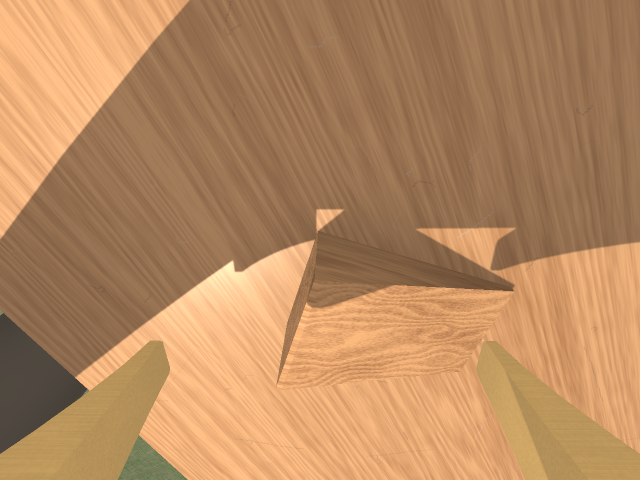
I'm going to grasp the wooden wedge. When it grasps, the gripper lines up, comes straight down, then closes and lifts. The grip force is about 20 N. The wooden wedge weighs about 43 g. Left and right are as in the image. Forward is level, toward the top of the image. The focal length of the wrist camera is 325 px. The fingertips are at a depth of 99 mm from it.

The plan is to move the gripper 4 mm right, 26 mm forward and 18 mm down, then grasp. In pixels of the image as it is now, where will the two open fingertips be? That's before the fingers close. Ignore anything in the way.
(187, 253) and (484, 251)

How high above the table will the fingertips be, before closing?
20 mm

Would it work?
No.

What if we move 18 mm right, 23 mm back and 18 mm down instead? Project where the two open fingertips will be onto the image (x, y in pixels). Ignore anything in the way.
(245, 365) and (494, 366)

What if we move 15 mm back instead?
(175, 389) and (469, 390)
